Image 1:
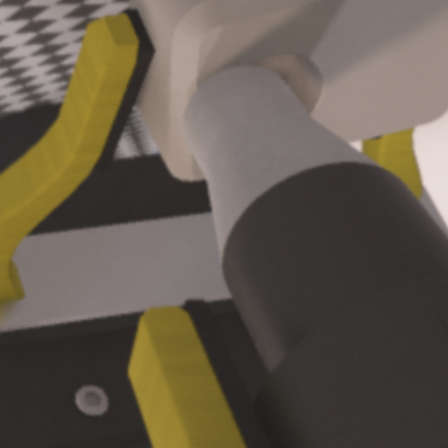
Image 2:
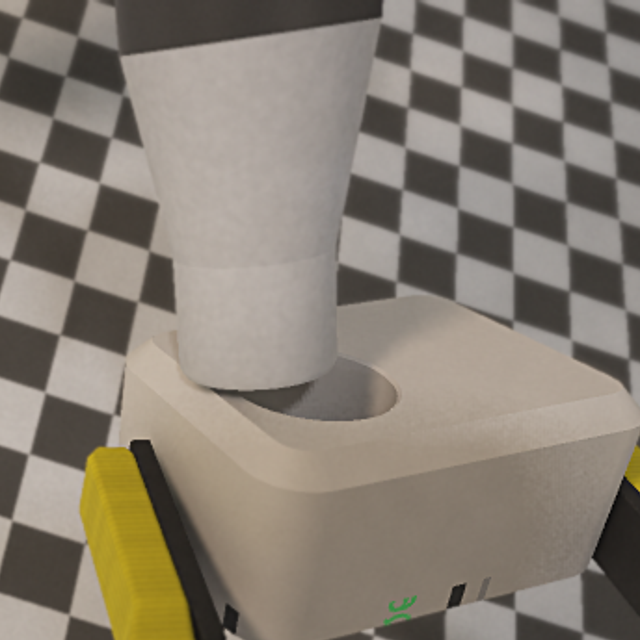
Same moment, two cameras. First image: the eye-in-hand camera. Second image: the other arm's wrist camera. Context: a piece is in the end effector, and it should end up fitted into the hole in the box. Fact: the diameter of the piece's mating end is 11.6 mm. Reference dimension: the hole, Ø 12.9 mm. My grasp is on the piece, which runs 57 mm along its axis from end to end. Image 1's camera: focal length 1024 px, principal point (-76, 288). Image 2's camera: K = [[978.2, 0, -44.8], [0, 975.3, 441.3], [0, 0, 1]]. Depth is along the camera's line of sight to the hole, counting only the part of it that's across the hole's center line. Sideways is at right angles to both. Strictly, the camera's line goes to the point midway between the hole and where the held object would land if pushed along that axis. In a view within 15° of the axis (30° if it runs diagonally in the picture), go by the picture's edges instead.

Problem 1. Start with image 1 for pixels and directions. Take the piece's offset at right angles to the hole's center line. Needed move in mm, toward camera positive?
-3 mm
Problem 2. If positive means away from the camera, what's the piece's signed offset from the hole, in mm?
-3 mm
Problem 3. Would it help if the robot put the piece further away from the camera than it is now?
Yes
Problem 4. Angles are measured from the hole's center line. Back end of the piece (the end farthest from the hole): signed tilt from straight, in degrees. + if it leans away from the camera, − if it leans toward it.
-12°
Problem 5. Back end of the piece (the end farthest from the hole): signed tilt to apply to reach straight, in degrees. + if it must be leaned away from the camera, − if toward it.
12°
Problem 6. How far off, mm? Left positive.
3 mm
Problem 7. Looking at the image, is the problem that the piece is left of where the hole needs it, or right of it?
It's left of it.
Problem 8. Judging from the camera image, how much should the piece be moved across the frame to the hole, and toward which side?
3 mm toward the right
